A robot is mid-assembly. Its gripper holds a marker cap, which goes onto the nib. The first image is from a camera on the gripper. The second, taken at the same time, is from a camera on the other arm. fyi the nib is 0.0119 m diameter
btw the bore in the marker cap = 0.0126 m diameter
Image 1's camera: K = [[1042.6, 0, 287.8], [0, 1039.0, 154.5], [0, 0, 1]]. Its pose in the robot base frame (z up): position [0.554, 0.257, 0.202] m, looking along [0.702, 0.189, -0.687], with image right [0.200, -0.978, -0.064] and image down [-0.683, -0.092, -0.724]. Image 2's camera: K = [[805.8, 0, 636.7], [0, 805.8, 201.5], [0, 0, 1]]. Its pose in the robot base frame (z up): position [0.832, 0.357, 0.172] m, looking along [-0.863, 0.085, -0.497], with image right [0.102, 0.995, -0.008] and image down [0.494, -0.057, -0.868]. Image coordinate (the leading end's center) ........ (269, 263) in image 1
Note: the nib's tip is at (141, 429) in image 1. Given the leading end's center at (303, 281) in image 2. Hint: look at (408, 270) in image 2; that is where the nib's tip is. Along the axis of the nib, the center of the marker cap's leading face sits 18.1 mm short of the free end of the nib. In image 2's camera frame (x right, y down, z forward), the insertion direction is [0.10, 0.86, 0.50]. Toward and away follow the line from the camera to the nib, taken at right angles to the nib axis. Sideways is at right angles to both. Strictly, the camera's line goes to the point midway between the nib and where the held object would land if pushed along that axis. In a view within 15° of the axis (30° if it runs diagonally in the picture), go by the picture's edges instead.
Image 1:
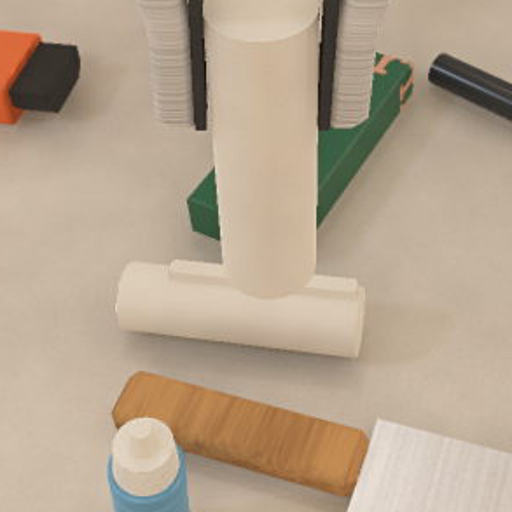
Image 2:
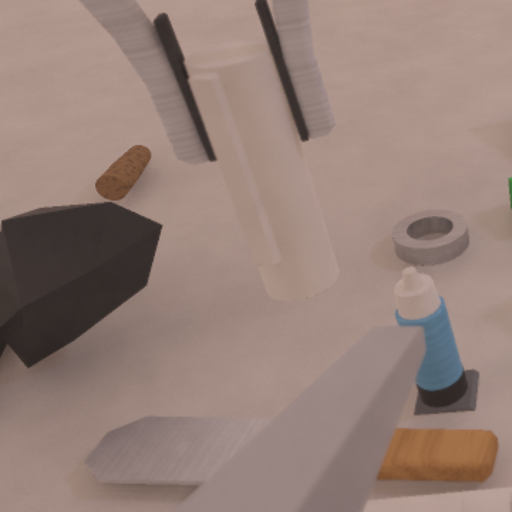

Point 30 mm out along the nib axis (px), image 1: (126, 325)
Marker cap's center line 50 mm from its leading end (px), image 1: (261, 39)
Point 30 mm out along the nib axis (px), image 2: (380, 175)
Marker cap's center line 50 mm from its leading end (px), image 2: (237, 81)
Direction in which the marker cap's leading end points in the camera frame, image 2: [0.07, 0.87, 0.49]
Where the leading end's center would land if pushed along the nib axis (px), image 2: (326, 340)
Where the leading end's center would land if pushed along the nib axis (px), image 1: (268, 325)

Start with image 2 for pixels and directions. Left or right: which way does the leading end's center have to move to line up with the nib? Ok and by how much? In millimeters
Right, 25 mm

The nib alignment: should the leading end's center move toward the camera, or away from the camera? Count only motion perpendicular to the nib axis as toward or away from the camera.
Away

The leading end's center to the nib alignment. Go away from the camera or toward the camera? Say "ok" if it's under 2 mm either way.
Away

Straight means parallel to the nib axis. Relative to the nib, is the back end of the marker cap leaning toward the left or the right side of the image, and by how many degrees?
Toward the right side, 2 degrees

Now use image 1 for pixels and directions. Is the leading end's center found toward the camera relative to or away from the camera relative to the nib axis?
Away

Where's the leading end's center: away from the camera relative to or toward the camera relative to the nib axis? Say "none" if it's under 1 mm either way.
Away
